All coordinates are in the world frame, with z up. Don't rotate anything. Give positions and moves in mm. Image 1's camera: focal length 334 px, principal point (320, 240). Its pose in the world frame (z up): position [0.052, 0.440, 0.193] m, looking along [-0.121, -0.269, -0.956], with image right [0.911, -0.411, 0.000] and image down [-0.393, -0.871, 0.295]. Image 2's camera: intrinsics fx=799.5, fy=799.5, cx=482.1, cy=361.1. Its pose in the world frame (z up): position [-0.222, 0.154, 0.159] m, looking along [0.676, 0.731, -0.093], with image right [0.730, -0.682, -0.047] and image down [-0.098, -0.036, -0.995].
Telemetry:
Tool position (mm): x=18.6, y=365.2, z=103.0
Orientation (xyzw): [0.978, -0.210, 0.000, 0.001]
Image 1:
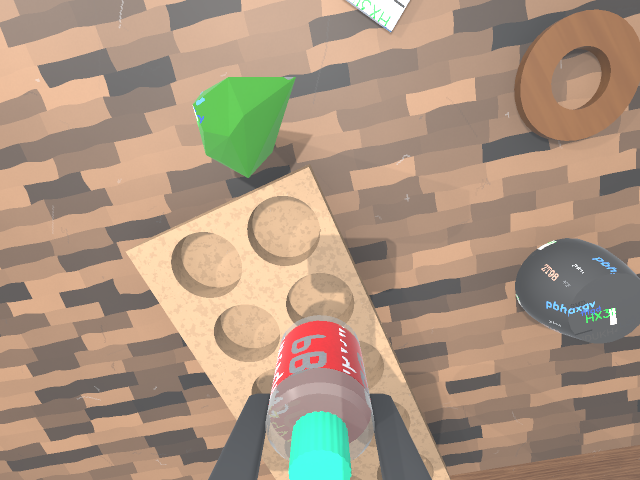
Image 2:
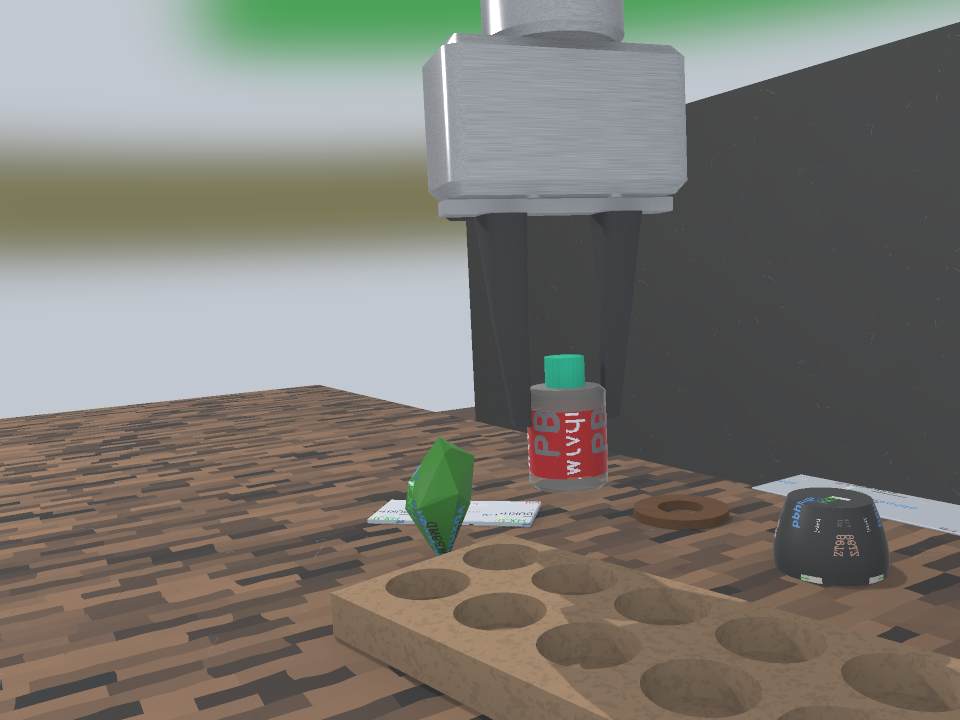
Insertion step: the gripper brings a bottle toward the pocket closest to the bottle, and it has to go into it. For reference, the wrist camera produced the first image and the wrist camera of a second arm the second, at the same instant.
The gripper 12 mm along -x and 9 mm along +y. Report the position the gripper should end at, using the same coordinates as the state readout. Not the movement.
x=6.6, y=374.2, z=103.0
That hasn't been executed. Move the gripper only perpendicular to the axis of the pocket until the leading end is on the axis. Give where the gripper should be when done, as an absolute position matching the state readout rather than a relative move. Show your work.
Now at x=18.6, y=365.2, z=103.0
Move by x=-0.5, y=-1.4, z=0.0
x: 18.6 - 0.5 = 18.1
y: 365.2 - 1.4 = 363.8
z: 103.0 + 0.0 = 103.0
Answer: x=18.1, y=363.8, z=103.0
